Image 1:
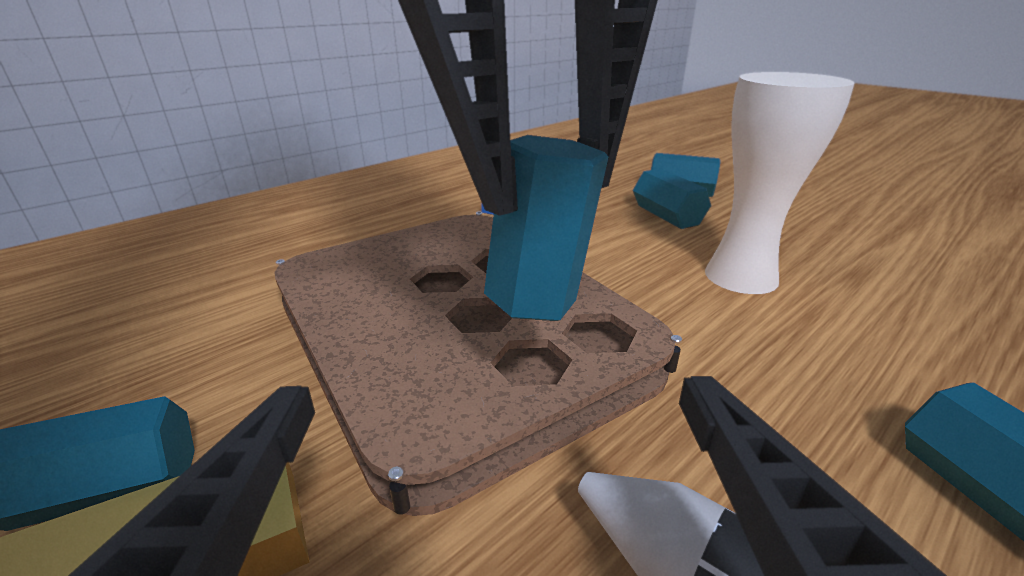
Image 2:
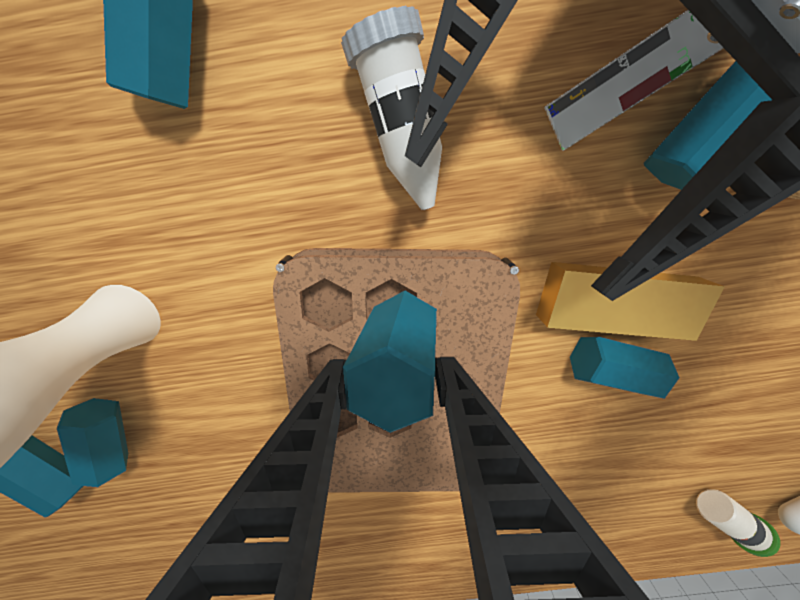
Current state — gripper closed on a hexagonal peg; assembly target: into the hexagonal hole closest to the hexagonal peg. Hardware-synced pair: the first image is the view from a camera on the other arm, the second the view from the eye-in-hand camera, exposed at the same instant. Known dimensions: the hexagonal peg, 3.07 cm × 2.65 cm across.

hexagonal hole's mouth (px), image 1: [531, 361]
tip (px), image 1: [530, 300]
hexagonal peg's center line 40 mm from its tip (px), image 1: [550, 180]
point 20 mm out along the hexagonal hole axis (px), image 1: [532, 317]
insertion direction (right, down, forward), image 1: [0.01, 0.85, 0.52]
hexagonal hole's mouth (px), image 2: [391, 306]
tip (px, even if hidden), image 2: [405, 323]
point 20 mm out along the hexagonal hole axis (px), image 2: [391, 323]
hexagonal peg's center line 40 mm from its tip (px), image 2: [392, 375]
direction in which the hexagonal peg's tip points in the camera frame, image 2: [0.12, -0.35, 0.93]
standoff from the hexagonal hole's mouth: 32.8 mm
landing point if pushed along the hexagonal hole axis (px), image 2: [403, 294]
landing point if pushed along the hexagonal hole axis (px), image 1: [528, 377]
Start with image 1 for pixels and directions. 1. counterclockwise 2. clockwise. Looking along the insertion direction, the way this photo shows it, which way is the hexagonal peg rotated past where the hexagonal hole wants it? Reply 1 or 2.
1
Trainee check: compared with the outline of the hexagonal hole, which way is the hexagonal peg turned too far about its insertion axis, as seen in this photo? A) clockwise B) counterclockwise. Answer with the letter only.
B
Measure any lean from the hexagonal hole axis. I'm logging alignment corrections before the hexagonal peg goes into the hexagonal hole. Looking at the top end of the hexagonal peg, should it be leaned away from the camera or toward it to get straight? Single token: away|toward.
toward
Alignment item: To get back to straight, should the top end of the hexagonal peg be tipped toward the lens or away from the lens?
The top end should be tipped 3° toward the lens.
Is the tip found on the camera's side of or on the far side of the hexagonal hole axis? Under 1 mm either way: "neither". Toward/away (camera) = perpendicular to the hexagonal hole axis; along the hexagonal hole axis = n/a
camera's side
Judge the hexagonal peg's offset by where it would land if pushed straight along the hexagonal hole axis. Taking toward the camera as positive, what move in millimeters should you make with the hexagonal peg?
-9.1 mm
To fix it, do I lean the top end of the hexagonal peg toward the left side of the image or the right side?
Left side
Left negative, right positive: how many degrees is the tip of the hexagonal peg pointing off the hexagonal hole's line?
-8°
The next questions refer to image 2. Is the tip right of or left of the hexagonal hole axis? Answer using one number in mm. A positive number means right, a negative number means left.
+6.4
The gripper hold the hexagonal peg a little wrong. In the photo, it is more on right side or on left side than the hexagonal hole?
Right side
